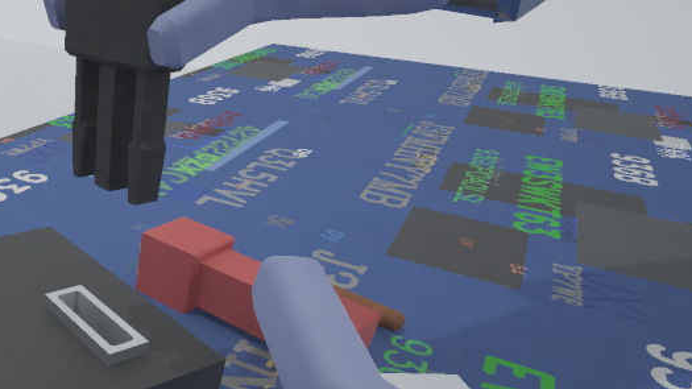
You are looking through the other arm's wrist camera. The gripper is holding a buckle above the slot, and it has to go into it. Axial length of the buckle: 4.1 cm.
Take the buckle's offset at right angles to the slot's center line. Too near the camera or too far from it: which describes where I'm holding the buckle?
Too near the camera.
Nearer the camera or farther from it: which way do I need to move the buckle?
Farther from it.
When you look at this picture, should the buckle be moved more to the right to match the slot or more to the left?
left
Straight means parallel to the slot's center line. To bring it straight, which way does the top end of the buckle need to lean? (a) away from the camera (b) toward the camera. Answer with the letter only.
b
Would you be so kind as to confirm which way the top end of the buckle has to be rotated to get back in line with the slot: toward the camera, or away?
Toward
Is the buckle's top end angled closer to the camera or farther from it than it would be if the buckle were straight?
It's angled farther from the camera.
